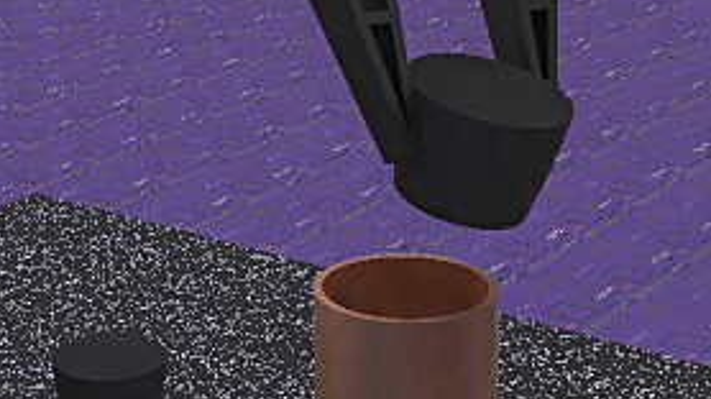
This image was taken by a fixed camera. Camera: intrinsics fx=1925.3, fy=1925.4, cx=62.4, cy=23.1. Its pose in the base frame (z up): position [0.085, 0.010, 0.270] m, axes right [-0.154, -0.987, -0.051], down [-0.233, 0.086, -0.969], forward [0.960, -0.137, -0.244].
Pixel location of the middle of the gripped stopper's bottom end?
(459, 195)

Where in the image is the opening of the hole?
(404, 286)

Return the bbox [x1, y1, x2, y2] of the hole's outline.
[322, 256, 489, 318]

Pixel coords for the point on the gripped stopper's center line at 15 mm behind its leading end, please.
(477, 133)

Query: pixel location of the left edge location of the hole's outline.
(321, 284)

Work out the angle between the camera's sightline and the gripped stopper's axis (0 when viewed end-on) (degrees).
65

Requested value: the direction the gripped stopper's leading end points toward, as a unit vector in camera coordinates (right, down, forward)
[-0.17, 0.91, 0.38]

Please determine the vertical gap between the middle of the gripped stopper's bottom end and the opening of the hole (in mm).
12

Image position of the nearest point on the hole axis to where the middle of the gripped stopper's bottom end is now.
(404, 231)

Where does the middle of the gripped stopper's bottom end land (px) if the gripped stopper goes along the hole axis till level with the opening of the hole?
(459, 248)

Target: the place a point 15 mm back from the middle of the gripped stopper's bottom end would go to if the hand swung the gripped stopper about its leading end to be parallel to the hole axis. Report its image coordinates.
(459, 128)

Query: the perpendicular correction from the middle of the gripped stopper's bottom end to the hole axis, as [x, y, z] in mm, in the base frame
[-17.1, 18.1, 0.0]

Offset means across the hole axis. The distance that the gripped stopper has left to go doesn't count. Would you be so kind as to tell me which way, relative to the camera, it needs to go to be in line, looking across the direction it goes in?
Toward the camera

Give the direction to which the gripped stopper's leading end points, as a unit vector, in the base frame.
[0.18, 0.19, -0.97]

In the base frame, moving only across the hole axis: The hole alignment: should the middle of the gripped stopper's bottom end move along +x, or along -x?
-x

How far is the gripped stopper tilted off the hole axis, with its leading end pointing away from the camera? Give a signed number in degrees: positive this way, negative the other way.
6

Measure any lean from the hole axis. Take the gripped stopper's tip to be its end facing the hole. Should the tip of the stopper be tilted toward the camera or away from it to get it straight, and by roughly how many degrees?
Toward the camera, 6°

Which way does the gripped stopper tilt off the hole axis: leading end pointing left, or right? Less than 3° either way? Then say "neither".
left

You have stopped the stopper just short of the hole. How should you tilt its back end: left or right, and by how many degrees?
Left, 14°
